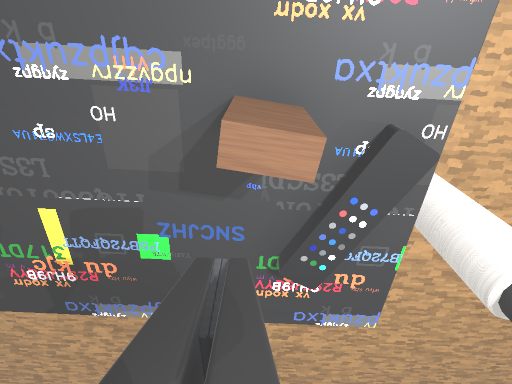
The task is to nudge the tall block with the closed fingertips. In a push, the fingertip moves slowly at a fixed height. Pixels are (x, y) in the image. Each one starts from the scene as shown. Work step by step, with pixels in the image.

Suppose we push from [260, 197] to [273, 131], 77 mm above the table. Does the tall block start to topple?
Center of mass: [267, 131]
The push is 77 mm up, and the edge of the base is 14 mm past the center of mass.
Tipping takes table friction over about 0.2, and most tables have more.
Answer: Yes.

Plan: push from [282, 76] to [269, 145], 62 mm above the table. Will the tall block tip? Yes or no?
Center of mass: [267, 131]
The push is 62 mm up, and the edge of the base is 14 mm past the center of mass.
Tipping takes table friction over about 0.2, and most tables have more.
Answer: Yes
